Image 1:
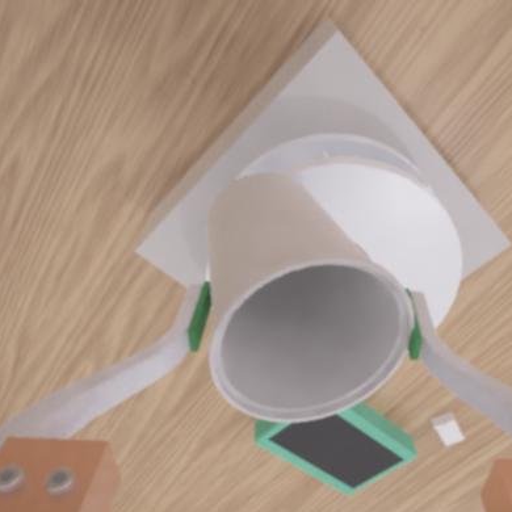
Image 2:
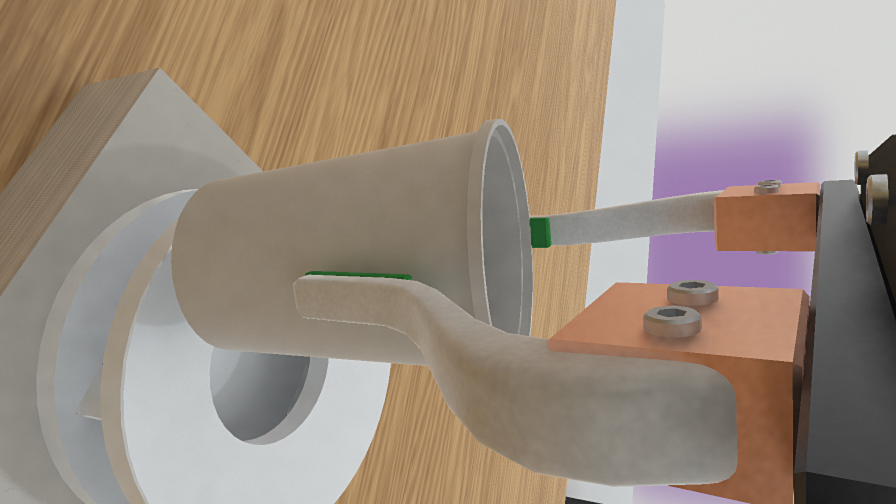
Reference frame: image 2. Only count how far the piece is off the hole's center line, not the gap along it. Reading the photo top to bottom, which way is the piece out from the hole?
Toward the top
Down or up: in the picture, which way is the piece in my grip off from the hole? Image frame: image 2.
up
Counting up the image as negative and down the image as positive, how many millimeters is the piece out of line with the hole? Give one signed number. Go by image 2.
-21 mm
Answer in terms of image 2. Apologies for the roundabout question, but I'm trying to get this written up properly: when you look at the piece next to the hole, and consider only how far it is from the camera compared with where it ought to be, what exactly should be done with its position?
Move it farther from the camera
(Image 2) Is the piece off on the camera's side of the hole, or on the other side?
the camera's side
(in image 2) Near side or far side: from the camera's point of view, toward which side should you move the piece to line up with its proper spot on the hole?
Far side
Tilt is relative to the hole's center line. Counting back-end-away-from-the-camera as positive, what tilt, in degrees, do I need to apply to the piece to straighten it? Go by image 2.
-10 degrees
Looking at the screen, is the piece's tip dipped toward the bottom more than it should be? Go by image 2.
Yes
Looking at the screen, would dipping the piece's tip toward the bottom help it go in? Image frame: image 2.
No
